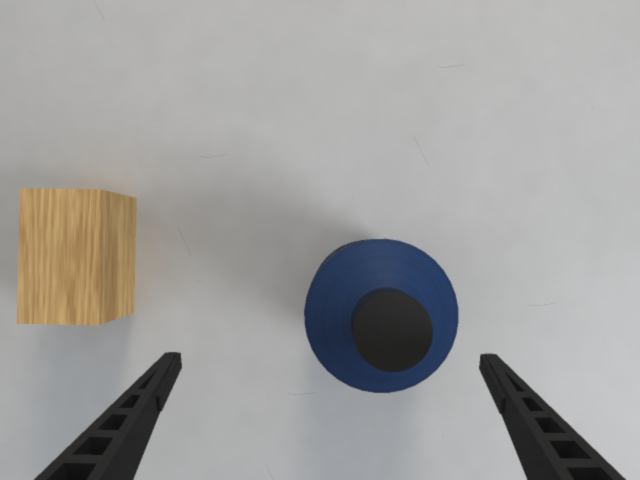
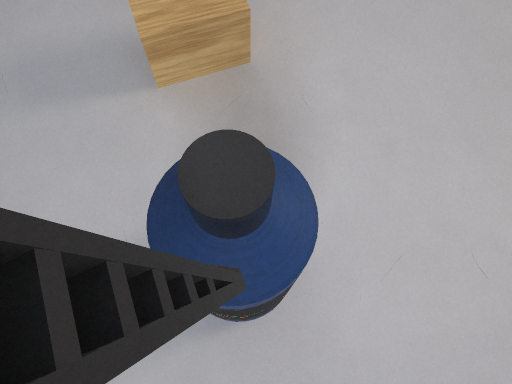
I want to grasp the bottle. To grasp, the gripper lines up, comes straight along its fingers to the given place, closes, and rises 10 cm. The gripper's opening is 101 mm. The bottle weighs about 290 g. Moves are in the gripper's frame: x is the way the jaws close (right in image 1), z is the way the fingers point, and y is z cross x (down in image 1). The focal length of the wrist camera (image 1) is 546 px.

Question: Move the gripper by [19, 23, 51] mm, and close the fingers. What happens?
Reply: It's held firmly, and lifts cleanly.

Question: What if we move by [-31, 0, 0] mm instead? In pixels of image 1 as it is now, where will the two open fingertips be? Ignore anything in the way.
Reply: [90, 359] and [386, 360]

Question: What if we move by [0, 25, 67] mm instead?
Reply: [222, 329] and [437, 330]
